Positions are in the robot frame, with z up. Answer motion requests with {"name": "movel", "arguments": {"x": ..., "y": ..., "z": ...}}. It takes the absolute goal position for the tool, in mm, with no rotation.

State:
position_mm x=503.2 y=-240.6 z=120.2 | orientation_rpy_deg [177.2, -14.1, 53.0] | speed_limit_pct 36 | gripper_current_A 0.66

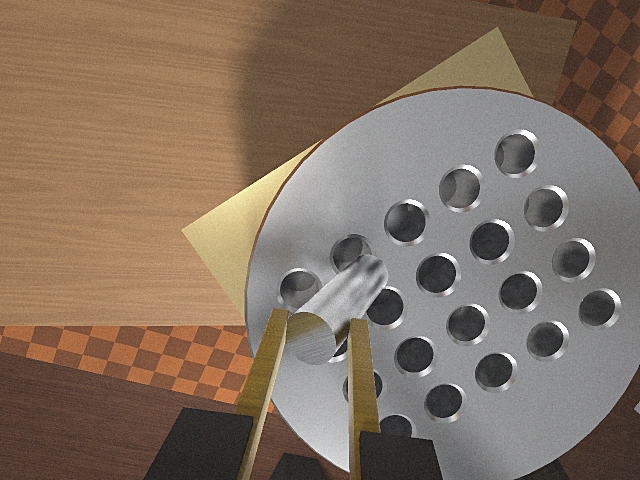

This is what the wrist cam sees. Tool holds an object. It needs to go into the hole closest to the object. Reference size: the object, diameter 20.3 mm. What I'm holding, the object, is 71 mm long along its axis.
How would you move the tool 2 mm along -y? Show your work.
Now at x=503.2 y=-240.6 z=120.2
Move by x=0.0 y=-2.0 z=0.0
x: 503.2 + 0.0 = 503.2
y: -240.6 - 2.0 = -242.6
z: 120.2 + 0.0 = 120.2
So: {"name": "movel", "arguments": {"x": 503.2, "y": -242.6, "z": 120.2}}
